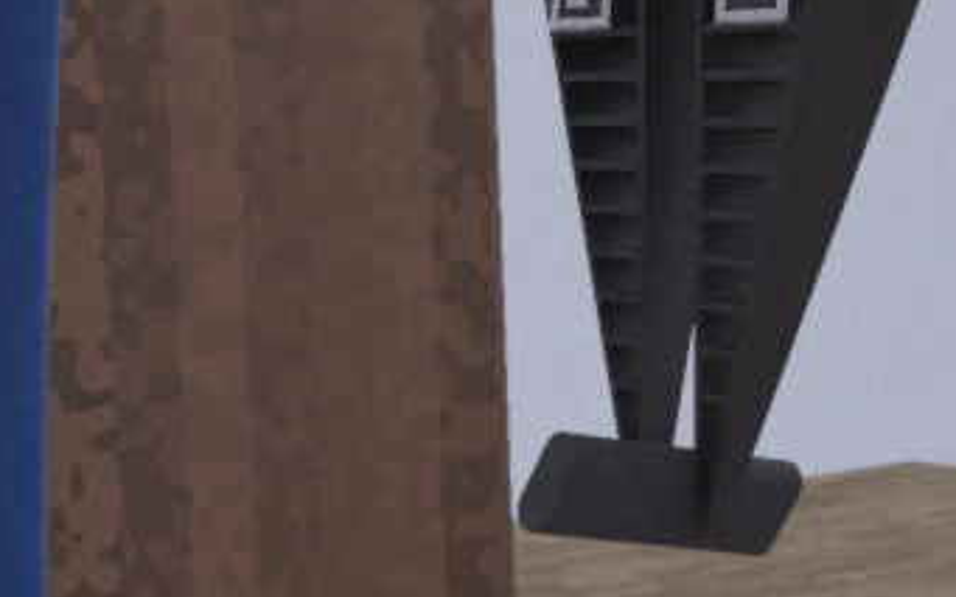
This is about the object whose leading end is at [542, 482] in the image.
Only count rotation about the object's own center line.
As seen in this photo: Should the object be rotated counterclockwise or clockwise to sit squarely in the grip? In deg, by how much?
counterclockwise, 24°
